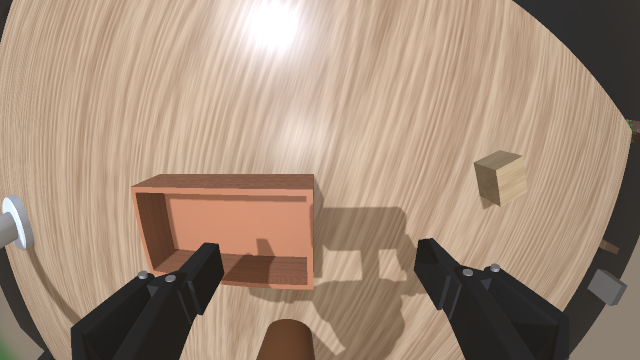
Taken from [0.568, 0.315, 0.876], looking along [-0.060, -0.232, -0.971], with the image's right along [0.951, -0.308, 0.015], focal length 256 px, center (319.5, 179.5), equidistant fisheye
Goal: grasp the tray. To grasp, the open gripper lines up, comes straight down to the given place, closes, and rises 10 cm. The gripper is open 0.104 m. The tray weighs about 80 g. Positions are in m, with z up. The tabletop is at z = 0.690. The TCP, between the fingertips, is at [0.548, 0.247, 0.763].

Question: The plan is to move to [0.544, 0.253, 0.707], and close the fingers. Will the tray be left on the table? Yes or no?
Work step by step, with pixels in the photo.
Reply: Open fingertips: [239, 214] and [382, 212]
Their height above the table: 0.017 m
Way in: clear.
The fingers overlap it by 0.025 m from their tips.
Width at the pads: 0.003 m
Once gripped, the pads press on it head-on.
Weight: about 80 g
Center of mass: [227, 225], 0.065 m horizontally from the middle of where it's gripped
The pads can hold that.
Answer: No
